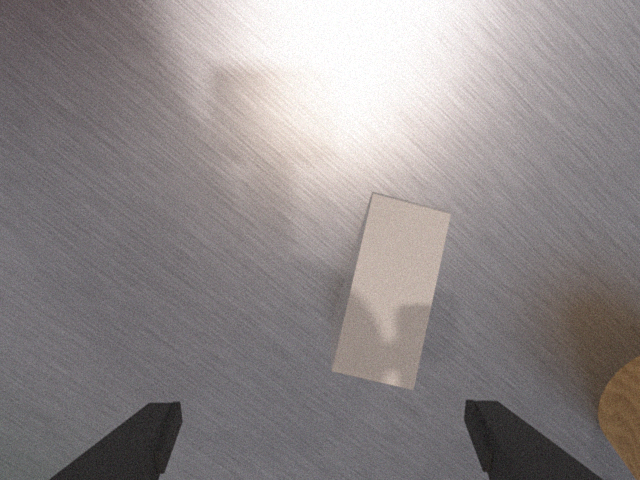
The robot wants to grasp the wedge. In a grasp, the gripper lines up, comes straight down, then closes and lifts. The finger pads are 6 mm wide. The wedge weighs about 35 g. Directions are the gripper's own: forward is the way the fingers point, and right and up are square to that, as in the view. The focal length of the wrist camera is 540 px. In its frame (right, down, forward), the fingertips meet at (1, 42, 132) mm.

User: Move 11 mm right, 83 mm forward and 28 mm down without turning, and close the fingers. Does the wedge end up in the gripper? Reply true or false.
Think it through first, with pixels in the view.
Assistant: Open fingertips: (265, 335) and (435, 334)
Their height above the table: 16 mm
Way in: clear.
The fingers overlap it by 18 mm from their tips.
Width at the pads: 35 mm
Once gripped, the pads press on it about 10° from head-on.
Weight: about 35 g
Center of mass: (383, 302), 14 mm horizontally from the middle of where it's gripped
The pads can hold that.
Answer: true

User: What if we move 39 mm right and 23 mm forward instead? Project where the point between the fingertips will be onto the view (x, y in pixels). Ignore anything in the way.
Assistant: (459, 357)

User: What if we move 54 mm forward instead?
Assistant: (322, 305)

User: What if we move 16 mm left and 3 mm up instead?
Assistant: (258, 398)

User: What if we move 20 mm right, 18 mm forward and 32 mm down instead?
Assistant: (389, 458)
